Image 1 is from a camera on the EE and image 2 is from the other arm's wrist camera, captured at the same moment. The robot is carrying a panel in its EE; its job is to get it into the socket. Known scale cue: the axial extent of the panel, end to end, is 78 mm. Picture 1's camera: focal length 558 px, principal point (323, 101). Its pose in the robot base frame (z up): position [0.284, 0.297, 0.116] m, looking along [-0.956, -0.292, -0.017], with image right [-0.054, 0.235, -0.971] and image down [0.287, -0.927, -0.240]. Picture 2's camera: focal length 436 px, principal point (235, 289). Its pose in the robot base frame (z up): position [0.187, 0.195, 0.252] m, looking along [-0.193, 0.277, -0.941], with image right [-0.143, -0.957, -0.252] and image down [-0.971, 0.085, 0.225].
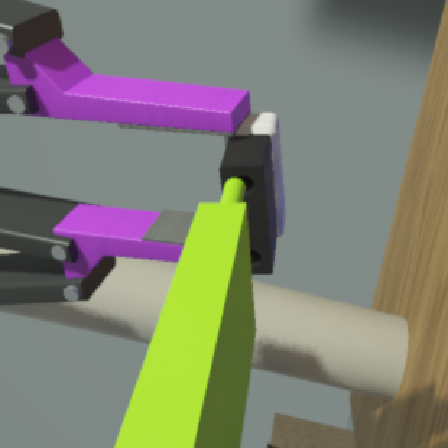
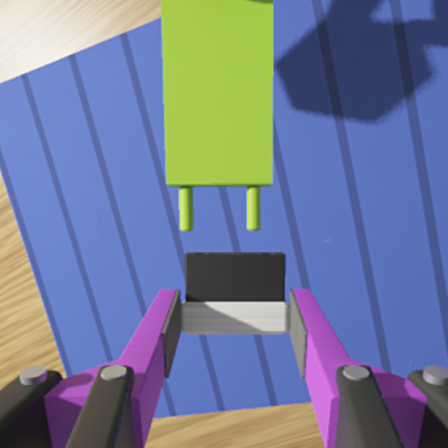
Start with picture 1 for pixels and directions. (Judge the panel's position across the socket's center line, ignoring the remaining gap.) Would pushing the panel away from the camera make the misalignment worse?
No
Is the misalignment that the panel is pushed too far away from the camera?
No
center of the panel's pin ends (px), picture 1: (239, 226)
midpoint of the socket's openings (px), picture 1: (247, 223)
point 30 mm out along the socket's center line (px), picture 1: (225, 328)
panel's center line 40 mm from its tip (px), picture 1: (201, 395)
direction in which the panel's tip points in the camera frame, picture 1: [0.00, -0.41, 0.91]
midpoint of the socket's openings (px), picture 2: (235, 253)
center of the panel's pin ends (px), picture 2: (220, 230)
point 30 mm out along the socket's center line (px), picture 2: (235, 151)
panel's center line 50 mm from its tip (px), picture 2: (218, 54)
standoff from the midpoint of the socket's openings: 6.8 mm
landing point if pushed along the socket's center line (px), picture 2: (220, 253)
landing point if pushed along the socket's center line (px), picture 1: (243, 206)
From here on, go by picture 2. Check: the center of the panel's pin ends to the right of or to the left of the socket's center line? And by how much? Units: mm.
left, 4.5 mm
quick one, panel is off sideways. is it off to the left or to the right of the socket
to the left
